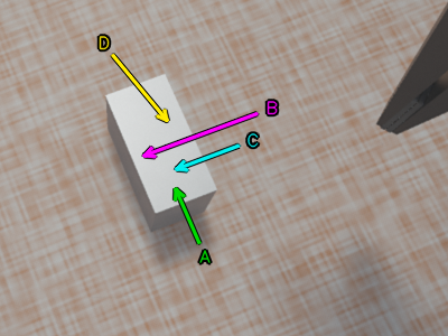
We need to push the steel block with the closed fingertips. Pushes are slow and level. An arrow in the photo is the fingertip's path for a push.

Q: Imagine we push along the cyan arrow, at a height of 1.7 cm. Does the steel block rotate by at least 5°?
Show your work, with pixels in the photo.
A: The push goes from (238, 145) to (176, 168).
In the photo, it goes mostly left.
The center of mass is at (157, 156).
The push's line passes below the center of mass.
Pushing left, below the center of mass, turns it clockwise.
Answer: Yes.
